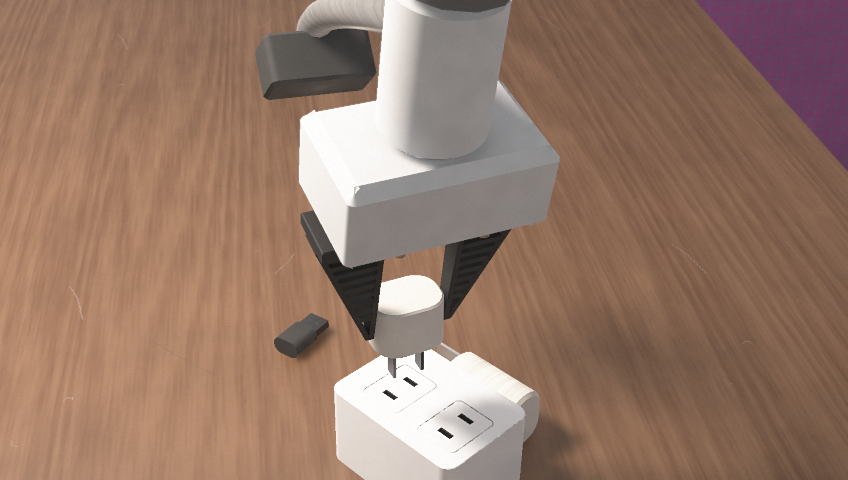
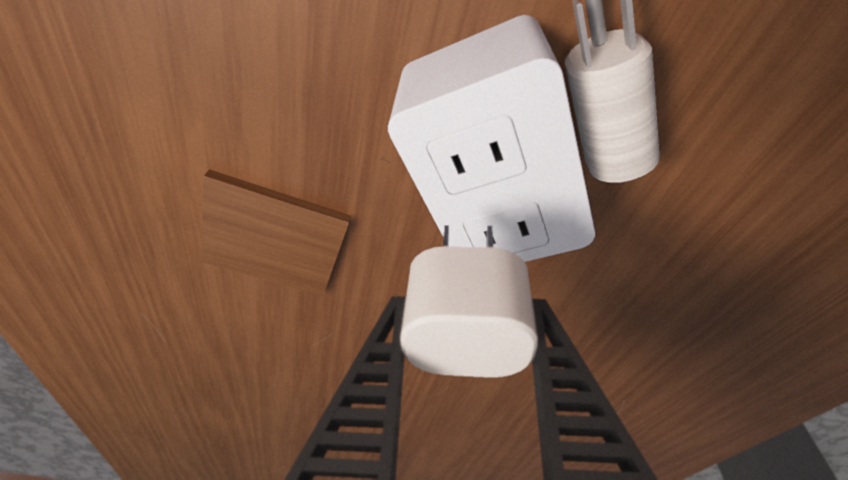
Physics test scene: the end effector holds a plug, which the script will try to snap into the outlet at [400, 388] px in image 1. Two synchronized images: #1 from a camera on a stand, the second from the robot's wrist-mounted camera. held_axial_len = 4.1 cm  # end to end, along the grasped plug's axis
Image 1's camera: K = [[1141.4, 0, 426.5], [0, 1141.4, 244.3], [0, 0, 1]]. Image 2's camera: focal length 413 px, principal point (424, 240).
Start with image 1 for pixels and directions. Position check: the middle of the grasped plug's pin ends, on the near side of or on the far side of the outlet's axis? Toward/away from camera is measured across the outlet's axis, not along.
near side

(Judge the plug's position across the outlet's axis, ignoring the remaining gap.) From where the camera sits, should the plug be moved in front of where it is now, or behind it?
behind

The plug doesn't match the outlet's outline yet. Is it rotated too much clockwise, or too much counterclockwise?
It's rotated too much clockwise.
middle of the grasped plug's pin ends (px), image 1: (405, 370)
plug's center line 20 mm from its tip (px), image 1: (405, 334)
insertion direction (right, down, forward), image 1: [-0.02, 0.83, 0.56]
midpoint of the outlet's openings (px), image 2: (477, 158)
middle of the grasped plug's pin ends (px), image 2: (467, 232)
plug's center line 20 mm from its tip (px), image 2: (467, 282)
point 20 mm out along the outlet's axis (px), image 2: (479, 196)
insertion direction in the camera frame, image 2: [0.06, -0.68, 0.73]
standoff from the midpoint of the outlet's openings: 21.3 mm
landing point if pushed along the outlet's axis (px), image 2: (466, 190)
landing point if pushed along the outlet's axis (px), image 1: (405, 407)

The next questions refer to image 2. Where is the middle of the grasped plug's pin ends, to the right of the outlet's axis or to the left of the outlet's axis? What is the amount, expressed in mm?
3.9 mm left

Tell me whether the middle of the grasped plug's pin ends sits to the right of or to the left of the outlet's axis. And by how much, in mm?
3.9 mm left
